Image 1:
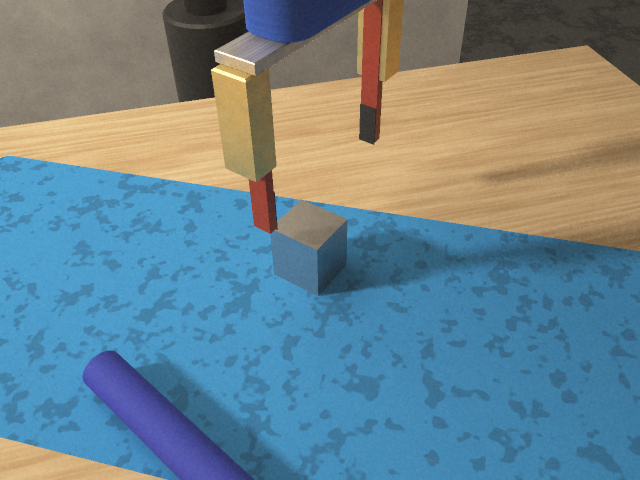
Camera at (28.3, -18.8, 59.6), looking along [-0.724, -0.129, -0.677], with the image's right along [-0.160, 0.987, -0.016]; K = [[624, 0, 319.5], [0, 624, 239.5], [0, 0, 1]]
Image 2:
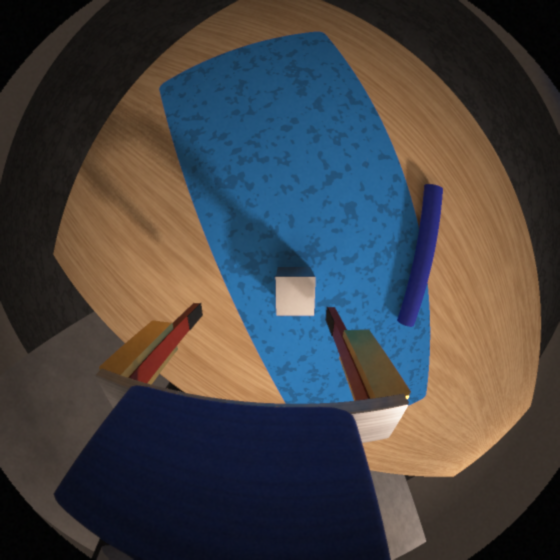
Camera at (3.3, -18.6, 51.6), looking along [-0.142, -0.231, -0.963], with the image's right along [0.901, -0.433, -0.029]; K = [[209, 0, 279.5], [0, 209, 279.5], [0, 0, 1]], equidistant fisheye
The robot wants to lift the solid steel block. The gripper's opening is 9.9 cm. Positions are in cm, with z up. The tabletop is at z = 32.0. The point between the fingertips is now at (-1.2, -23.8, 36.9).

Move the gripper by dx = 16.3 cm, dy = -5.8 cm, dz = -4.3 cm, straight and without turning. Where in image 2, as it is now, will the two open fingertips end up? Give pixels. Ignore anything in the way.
(388, 275) and (454, 278)

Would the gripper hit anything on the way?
Yes.

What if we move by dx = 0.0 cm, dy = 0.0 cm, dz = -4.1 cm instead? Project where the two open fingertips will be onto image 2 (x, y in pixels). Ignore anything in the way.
(217, 292) and (318, 295)

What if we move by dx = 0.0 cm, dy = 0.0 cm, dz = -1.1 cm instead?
(206, 304) and (323, 307)

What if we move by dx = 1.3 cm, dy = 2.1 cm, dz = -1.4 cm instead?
(208, 275) and (328, 278)

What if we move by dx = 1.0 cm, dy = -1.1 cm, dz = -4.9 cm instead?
(233, 295) and (330, 298)

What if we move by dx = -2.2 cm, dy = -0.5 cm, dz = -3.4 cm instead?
(199, 307) and (299, 311)

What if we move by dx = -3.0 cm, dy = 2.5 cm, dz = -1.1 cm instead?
(168, 292) and (278, 296)

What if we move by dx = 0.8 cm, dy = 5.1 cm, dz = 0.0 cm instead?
(178, 248) and (308, 248)
